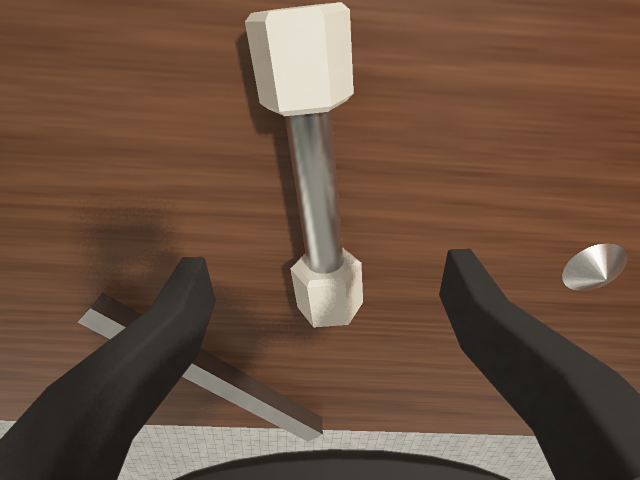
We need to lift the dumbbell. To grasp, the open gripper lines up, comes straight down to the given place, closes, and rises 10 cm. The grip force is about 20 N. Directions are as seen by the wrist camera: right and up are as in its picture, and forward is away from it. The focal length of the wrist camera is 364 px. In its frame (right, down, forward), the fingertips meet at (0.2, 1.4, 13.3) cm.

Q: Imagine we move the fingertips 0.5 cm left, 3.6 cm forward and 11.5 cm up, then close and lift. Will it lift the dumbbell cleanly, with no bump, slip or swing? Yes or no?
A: No

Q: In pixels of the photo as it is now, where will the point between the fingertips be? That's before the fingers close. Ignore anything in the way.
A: (314, 22)

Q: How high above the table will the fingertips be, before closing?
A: 1.4 cm

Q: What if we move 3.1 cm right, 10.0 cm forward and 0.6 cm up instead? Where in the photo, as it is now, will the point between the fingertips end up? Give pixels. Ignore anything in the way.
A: (372, 251)

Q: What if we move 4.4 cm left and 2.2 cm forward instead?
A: (222, 272)

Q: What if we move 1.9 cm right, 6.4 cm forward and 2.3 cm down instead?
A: (358, 307)

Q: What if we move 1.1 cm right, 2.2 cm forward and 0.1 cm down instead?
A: (350, 273)
